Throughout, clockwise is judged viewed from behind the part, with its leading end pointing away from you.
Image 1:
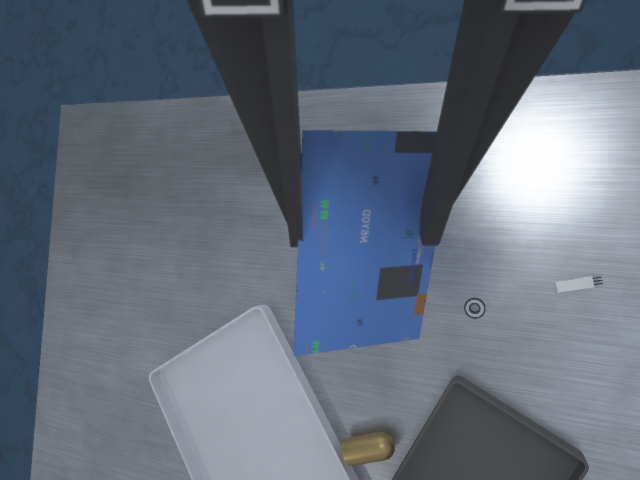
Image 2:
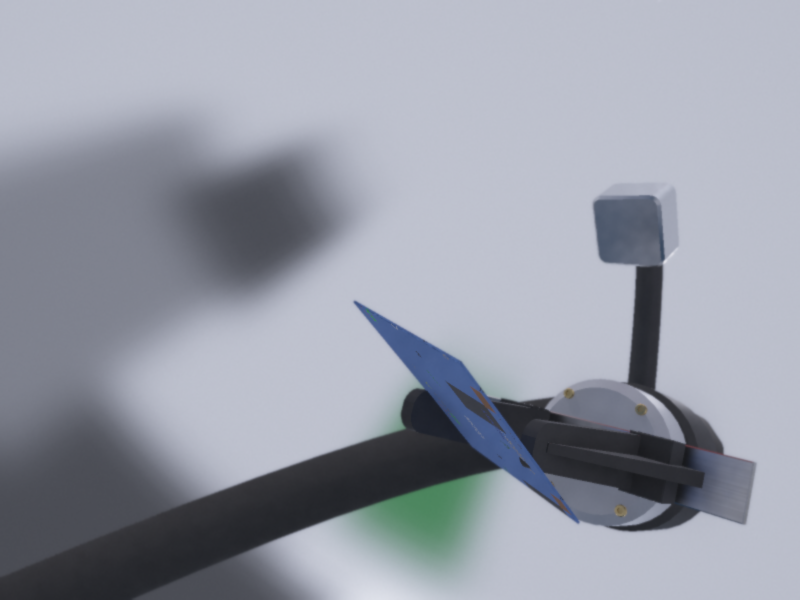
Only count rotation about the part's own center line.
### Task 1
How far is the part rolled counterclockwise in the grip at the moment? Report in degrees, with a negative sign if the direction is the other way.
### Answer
17
